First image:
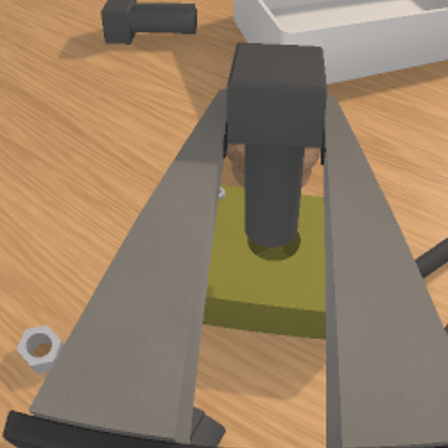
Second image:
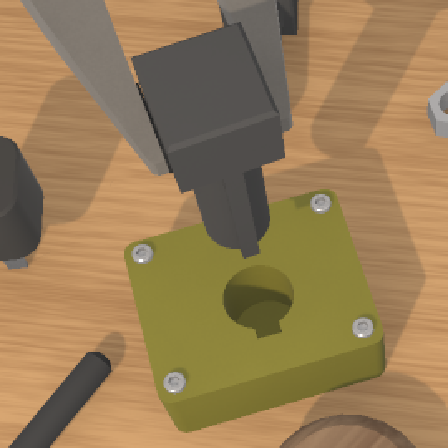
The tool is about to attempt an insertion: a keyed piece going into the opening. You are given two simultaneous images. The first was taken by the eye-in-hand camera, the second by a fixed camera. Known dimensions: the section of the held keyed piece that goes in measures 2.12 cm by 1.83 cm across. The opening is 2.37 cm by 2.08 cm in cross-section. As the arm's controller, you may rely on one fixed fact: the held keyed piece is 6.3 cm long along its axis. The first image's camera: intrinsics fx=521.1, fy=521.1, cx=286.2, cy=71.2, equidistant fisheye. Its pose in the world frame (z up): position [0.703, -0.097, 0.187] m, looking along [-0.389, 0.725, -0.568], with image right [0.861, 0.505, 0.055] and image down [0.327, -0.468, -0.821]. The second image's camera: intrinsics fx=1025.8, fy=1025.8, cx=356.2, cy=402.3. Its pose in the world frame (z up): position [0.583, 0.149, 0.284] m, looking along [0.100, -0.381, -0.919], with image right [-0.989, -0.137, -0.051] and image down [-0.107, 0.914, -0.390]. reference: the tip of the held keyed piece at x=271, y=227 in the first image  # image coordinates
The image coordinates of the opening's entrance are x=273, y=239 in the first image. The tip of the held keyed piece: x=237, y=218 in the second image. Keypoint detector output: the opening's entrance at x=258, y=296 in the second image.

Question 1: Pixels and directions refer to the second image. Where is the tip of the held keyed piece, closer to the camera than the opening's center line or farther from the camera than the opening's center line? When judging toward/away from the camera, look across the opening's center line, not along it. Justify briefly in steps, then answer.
The second image: tip at x=237, y=218, opening at x=258, y=296
The first image: tip at x=271, y=227, opening at x=273, y=239
Let g be the gap along the axis, d the offset away from the second image's camera, and s the offset to the right in the second image
s ≈ 0.3 mm
In the second image it looks 22.0 mm out along the axis: 0.5 g + 0.87 d = 22.0
In the first image it looks 4.0 mm out along the axis: 0.6 g - 0.8 d + 0.06 s = 4.0
Solving: g = 22.8 mm, d = 12.2 mm
=> Farther

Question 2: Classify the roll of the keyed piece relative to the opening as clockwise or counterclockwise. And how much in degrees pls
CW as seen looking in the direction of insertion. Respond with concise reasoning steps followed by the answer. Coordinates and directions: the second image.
Across its tip, its midline runs from x=206, y=229 to x=268, y=208
Matched to the opening, that would run from x=205, y=227 to x=268, y=210
So it's rolled about 5° counterclockwise
=> Counterclockwise, 5°

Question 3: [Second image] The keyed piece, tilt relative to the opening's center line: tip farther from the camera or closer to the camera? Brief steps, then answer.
Tip at x=237, y=218
50 mm back along its center line: x=212, y=117
If it were straight, that would be at x=202, y=98
The difference has a component of 19.7 px closer to the camera
At about 3.48 px/mm, that's 19.7 / 3.48 = 5.7 mm
Its rear end leans asin(5.7 / 50) = 7° that way, so its tip points farther from the camera
=> Farther

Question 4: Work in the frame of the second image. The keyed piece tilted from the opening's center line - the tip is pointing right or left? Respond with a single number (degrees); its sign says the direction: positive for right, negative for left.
-1

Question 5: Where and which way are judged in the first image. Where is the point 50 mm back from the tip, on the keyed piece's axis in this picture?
x=276, y=103

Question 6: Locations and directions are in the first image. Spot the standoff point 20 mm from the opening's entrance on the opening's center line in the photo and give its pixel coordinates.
x=276, y=206

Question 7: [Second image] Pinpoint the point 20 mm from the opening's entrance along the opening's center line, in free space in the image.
x=248, y=260

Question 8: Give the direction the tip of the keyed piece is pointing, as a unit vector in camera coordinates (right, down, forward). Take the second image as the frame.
[0.00, 0.29, 0.96]

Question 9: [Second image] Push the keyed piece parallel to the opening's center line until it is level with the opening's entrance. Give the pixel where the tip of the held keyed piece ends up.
x=249, y=261

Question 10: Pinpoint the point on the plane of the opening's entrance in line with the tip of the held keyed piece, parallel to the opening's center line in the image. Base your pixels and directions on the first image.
x=269, y=264
